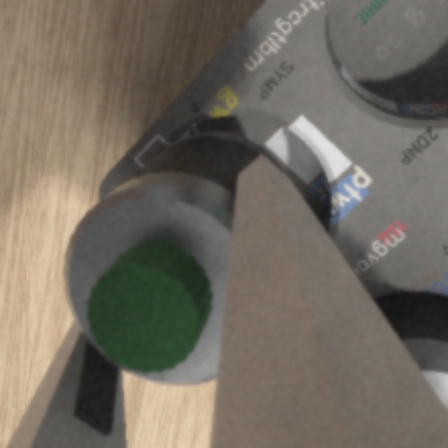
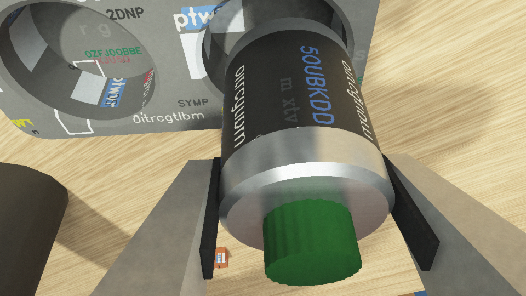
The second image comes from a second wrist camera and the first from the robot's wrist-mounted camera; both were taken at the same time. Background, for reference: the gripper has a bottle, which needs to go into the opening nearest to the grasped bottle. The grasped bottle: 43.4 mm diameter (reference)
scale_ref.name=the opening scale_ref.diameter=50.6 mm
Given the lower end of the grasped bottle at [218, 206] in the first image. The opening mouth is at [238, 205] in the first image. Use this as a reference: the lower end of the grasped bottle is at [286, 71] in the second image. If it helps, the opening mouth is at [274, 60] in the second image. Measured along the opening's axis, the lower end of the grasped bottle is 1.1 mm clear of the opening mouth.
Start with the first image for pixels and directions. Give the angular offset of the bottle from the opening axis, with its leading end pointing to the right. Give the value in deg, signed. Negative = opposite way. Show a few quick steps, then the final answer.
Leading end at [218, 206]
50 mm back along its center line: [171, 275]
If it were straight, that would be at [171, 275]
The difference has a component of 0.0 px to the right
At about 4.62 px/mm, that's 0.0 / 4.62 = 0.0 mm
Its rear end leans asin(0.0 / 50) = 0° that way
Answer: 0
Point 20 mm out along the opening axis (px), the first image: [225, 228]
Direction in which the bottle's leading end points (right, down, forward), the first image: [0.27, -0.23, 0.93]
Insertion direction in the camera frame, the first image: [0.27, -0.23, 0.93]
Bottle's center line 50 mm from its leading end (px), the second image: [302, 191]
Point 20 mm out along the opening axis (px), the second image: [278, 100]
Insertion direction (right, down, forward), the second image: [-0.04, -0.77, 0.64]
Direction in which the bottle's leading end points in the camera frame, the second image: [-0.04, -0.77, 0.64]
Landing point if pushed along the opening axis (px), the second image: [286, 69]
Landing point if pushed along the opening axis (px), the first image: [218, 205]
